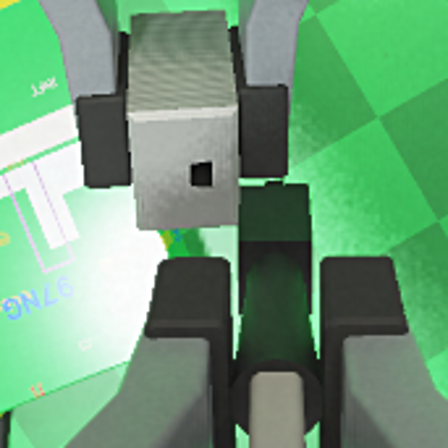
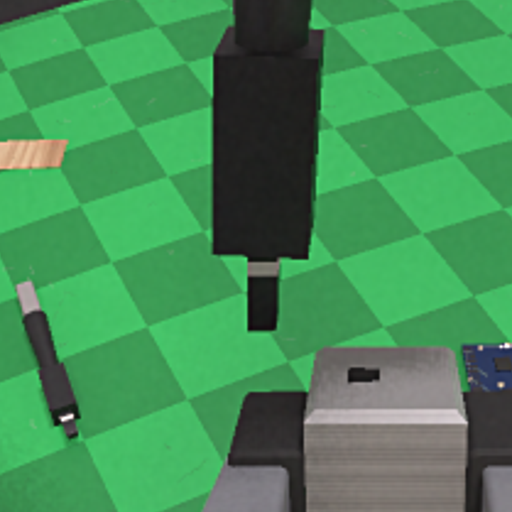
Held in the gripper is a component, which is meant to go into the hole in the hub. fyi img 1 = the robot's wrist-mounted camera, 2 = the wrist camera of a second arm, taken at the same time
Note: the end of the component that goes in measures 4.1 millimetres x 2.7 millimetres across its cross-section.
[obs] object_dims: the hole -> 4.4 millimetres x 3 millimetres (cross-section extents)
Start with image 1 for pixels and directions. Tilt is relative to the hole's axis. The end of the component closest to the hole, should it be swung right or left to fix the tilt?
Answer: It should be swung left.
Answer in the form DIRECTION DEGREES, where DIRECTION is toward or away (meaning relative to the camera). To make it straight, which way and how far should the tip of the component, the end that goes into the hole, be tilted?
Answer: toward 14
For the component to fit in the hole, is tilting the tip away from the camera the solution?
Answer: No
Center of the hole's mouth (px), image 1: (201, 174)
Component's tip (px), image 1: (274, 192)
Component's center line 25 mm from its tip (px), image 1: (275, 268)
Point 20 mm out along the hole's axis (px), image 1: (207, 262)
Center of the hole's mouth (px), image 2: (363, 374)
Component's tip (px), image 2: (263, 322)
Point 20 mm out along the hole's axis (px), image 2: (361, 170)
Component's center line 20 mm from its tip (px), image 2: (268, 125)
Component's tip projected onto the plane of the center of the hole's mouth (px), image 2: (265, 376)
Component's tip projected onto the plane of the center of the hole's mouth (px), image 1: (270, 170)
